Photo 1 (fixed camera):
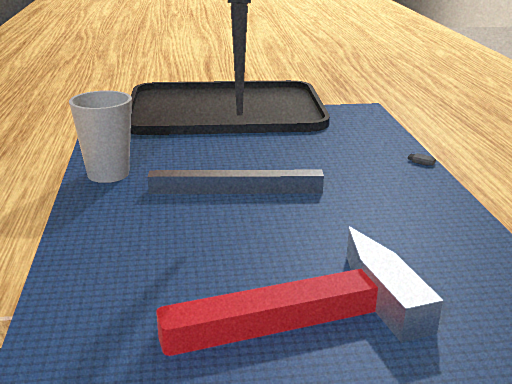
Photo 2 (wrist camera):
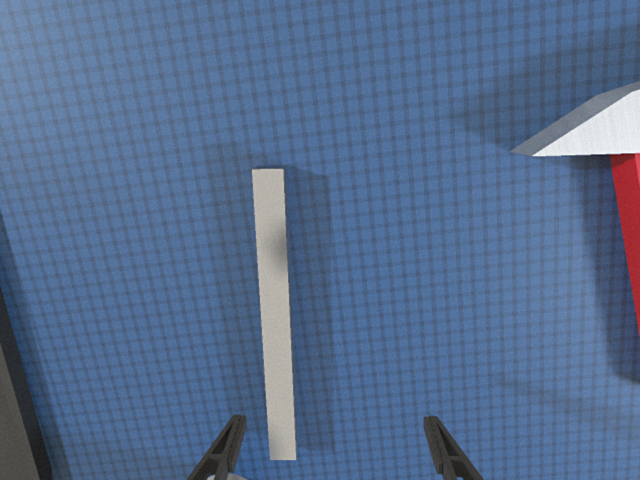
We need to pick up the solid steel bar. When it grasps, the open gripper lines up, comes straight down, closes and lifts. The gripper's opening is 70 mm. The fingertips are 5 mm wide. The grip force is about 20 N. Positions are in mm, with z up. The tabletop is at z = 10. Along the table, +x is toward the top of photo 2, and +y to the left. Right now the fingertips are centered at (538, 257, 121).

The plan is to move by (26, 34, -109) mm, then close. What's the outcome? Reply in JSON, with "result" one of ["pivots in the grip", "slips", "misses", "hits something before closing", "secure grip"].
{"result": "secure grip"}
